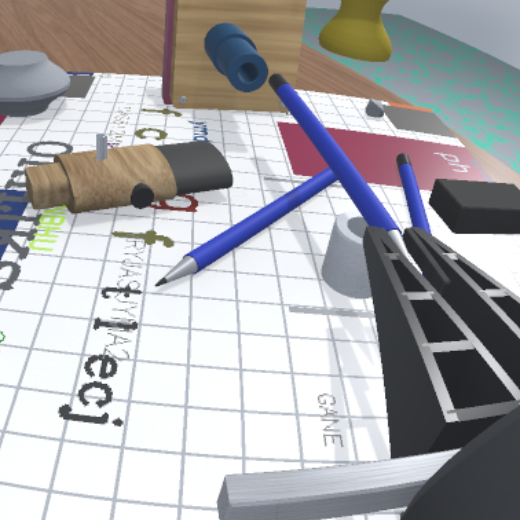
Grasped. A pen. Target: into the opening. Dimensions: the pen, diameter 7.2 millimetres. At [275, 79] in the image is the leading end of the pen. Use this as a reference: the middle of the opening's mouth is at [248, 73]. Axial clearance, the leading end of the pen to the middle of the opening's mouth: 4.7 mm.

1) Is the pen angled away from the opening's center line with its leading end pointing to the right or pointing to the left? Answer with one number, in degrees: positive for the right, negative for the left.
-2

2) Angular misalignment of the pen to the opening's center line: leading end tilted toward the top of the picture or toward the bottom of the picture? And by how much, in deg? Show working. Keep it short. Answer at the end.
Leading end at [275, 79]
50 mm back along its center line: [315, 131]
If it were straight, that would be at [313, 124]
The difference has a component of 7.2 px toward the bottom of the picture
At about 2.5 px/mm, that's 7.2 / 2.5 = 2.9 mm
Its back end leans asin(2.9 / 50) = 3° that way, so its leading end points toward the top of the picture
Answer: 3° up

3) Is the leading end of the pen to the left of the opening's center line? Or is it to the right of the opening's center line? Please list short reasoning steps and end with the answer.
Leading end at [275, 79], opening at [248, 73]
Gap along the axis ≈ 4.7 mm
Pushed straight in, it lands at [272, 76]
Its miss has a component of 24.5 px to the right
Scale that way ≈ 2.12 px/mm
Offset = 24.5 / 2.12 = 11.6 mm
Answer: Right

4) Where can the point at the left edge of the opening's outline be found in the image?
[238, 72]

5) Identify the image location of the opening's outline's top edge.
[249, 63]

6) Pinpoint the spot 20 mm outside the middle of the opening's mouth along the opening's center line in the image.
[260, 88]
